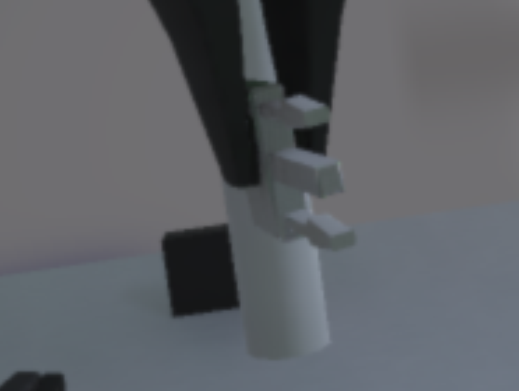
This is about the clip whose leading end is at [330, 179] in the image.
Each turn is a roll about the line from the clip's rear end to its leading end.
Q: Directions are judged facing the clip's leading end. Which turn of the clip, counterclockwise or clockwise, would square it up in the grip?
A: Clockwise
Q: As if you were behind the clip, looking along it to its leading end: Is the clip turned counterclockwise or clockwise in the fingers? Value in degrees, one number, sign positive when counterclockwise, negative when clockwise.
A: -6
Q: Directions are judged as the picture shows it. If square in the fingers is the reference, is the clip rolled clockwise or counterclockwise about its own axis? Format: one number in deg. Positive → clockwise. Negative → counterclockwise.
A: -6
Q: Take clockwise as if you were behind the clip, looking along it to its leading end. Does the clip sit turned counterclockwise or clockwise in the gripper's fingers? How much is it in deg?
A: 6 degrees clockwise
